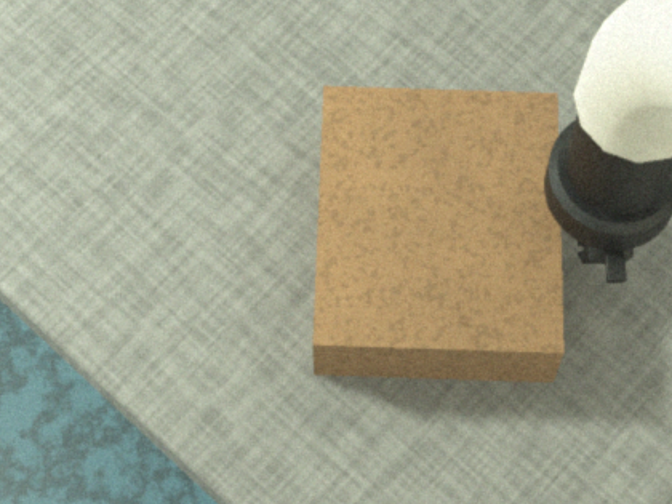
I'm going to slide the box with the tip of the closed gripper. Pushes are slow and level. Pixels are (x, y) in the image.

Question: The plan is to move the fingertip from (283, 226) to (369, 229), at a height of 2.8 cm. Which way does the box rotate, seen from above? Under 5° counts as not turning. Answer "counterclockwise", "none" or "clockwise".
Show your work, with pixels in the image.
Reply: In the image, it goes mostly right.
The center of mass is at (437, 232).
The push's line passes through the center of mass.
Pushing right, through the center of mass, slides it with almost no turn.
Answer: none
